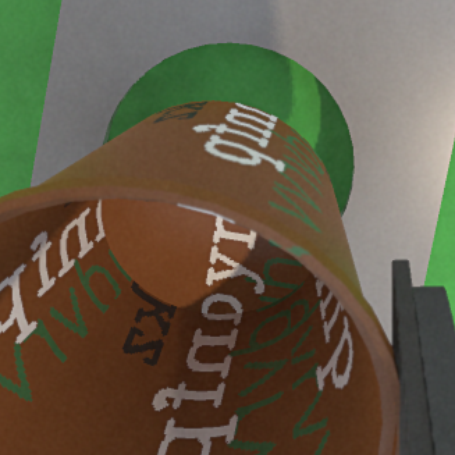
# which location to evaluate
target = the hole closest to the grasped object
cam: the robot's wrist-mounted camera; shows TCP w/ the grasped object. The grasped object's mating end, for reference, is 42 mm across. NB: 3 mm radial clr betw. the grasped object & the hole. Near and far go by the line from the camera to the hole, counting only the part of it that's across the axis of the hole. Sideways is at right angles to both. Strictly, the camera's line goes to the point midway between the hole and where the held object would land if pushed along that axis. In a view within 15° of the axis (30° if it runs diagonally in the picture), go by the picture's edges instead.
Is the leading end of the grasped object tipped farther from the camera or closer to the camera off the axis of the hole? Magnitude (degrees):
10° closer
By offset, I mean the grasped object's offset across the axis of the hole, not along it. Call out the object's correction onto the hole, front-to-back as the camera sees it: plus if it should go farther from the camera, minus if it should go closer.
-4.8 mm
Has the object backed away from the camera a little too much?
Yes
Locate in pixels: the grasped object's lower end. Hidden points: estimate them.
(217, 212)
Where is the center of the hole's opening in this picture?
(229, 167)
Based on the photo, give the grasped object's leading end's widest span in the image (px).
240
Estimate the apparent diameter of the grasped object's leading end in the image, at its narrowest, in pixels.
212
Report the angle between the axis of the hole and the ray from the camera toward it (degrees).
20
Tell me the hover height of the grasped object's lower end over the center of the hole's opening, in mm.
10.0
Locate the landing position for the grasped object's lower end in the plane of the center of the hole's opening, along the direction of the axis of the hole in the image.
(225, 192)
